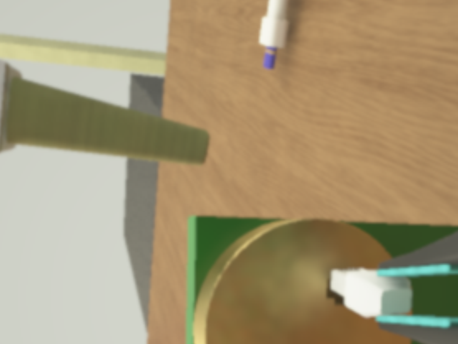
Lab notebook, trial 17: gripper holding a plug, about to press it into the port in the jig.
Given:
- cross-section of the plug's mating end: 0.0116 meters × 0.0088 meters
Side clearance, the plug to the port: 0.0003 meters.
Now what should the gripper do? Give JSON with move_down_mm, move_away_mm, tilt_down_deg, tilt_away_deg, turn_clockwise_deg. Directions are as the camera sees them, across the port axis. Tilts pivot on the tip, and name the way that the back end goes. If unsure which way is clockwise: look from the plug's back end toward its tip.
{"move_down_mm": 3.9, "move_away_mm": 0.5, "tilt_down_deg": -8, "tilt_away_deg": -1, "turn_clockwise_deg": 4}
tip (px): (346,278)
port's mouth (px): (342,289)
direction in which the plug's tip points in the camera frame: [-0.26, -0.24, 0.93]
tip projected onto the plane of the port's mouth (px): (342,278)
